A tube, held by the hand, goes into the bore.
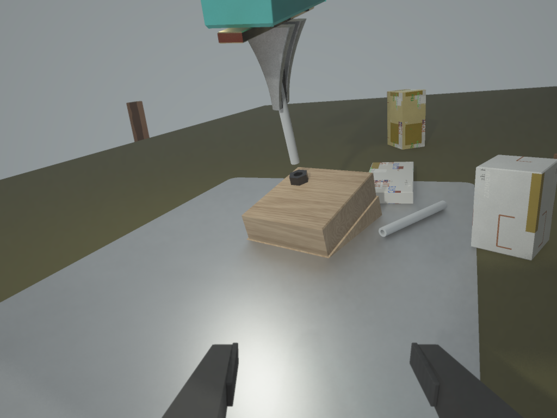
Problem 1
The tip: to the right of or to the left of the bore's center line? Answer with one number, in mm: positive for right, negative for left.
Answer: 0
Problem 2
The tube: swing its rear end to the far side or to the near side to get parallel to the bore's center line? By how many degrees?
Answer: 0 degrees
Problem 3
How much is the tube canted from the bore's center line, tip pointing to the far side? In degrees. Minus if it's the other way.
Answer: 0
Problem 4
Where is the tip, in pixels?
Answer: (295, 162)
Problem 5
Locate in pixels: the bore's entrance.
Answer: (298, 173)
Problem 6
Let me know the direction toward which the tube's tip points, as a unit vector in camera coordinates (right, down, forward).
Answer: [0.23, 0.85, 0.48]
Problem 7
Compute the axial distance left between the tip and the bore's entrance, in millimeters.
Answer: 10 mm
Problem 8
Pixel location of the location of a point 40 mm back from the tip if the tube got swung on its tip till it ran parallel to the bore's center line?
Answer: (284, 115)
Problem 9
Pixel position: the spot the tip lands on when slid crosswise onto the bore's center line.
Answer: (295, 162)
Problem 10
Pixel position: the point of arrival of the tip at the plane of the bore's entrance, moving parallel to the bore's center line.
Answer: (297, 173)
